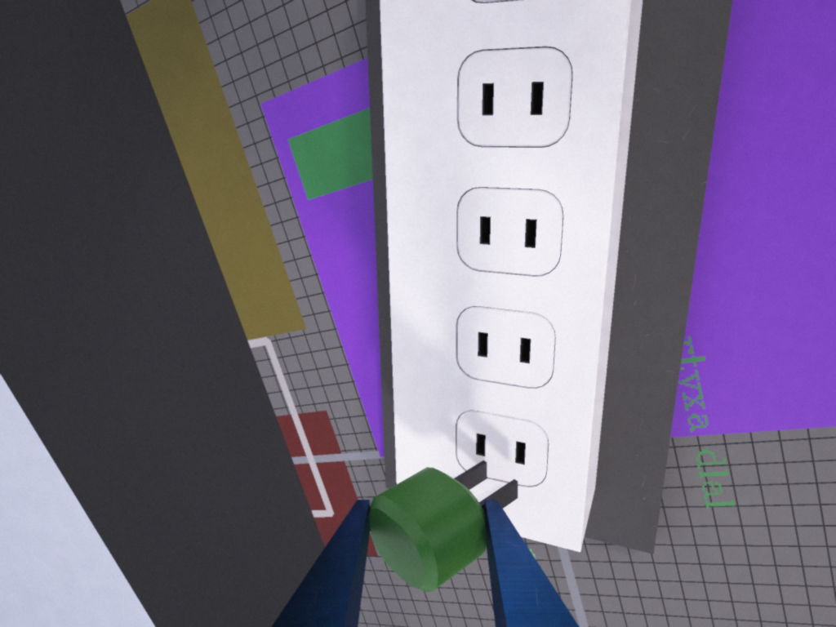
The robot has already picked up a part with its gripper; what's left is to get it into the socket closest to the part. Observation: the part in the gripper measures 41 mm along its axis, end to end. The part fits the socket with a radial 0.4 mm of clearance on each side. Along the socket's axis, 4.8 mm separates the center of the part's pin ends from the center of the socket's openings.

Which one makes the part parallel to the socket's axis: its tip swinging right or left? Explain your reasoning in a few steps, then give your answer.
Tip at [501, 478]
30 mm back along its center line: [427, 526]
If it were straight, that would be at [470, 541]
The difference has a component of 46.2 px left
At about 3.78 px/mm, that's 46.2 / 3.78 = 12.2 mm
Its back end leans asin(12.2 / 30) = 24° that way, so its tip points right
Answer: Left

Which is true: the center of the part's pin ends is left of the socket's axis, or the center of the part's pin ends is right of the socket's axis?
Right

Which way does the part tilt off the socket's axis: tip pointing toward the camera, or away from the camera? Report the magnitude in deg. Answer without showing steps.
Toward, 14 degrees

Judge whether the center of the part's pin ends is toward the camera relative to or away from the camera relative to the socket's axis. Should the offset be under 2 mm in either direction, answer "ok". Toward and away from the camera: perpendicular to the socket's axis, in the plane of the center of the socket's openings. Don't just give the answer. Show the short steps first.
Tip at [501, 478], socket at [500, 448]
Gap along the axis ≈ 4.8 mm
Pushed straight in, it lands at [505, 469]
Its miss has a component of 15.9 px away from the camera
Scale that way ≈ 2.63 px/mm
Offset = 15.9 / 2.63 = 6.0 mm
Answer: Away

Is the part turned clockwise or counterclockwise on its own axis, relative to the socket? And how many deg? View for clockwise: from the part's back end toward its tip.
0 degrees
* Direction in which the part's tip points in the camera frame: [0.77, -0.29, 0.57]
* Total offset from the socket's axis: 7.4 mm
